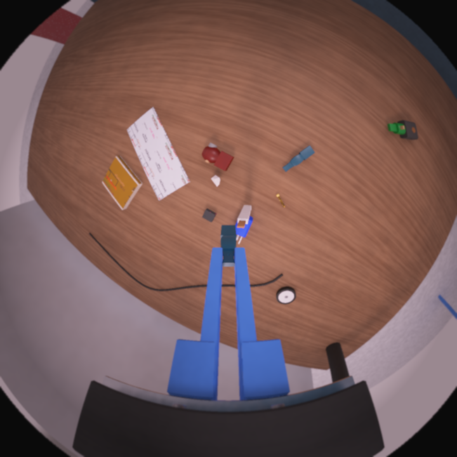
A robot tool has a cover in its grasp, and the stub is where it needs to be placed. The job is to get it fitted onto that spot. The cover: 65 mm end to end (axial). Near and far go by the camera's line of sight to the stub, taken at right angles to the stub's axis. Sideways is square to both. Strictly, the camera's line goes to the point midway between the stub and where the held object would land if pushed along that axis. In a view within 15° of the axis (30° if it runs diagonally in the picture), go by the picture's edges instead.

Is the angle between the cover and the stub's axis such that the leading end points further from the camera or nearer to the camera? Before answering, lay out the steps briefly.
Leading end at (228, 228)
50 mm back along its center line: (228, 254)
If it were straight, that would be at (218, 247)
The difference has a component of 3.0 px further from the camera
At about 1.01 px/mm, that's 3.0 / 1.01 = 3.0 mm
Its back end leans asin(3.0 / 50) = 3° that way, so its leading end points nearer to the camera
Answer: Nearer

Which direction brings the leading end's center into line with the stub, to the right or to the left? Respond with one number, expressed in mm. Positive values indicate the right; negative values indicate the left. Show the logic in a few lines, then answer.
Leading end at (228, 228), stub at (240, 227)
Gap along the axis ≈ 11.3 mm
Pushed straight on, it lands at (230, 225)
Its miss has a component of 10.0 px to the left
Scale that way ≈ 0.84 px/mm
Offset = 10.0 / 0.84 = 11.9 mm
Answer: +11.9

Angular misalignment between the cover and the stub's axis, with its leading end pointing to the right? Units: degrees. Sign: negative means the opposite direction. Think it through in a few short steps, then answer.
Leading end at (228, 228)
50 mm back along its center line: (228, 254)
If it were straight, that would be at (218, 247)
The difference has a component of 12.4 px to the right
At about 1.15 px/mm, that's 12.4 / 1.15 = 10.8 mm
Its back end leans asin(10.8 / 50) = 12° that way, so its leading end points to the left
Answer: -12

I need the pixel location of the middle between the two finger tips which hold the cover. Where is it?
(228, 254)

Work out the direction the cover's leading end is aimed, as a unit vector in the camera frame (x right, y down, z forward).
[0.00, -0.45, 0.89]
